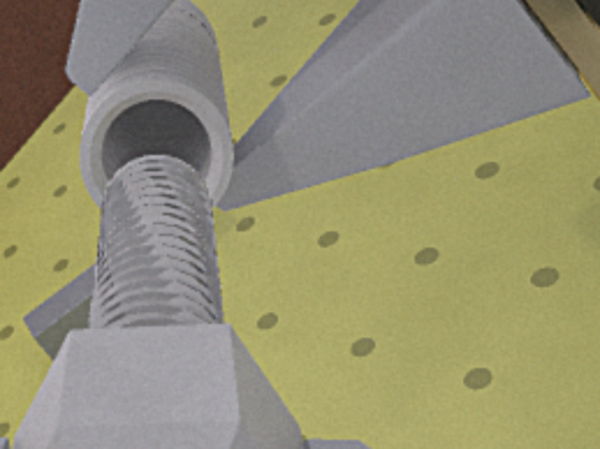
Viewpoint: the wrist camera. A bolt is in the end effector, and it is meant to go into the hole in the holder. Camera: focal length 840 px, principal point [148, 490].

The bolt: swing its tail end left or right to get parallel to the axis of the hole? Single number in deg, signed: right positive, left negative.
0
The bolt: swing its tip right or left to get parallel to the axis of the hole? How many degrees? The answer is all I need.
0 degrees
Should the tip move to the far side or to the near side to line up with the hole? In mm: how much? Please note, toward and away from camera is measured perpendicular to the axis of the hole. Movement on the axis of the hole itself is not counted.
3.6 mm to the near side
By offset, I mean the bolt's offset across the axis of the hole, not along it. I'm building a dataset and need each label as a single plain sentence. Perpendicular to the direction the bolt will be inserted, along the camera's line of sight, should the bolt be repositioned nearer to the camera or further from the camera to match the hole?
It should be repositioned nearer to the camera.
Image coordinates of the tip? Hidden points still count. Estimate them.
[157, 207]
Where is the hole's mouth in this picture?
[156, 161]
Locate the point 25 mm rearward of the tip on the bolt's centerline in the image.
[156, 280]
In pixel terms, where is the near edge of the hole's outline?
[156, 103]
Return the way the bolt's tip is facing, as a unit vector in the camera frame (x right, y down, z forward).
[0.01, -0.70, 0.71]
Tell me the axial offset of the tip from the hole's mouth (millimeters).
11.1
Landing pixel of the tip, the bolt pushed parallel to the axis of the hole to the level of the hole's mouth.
[157, 180]
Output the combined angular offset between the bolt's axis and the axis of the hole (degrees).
0
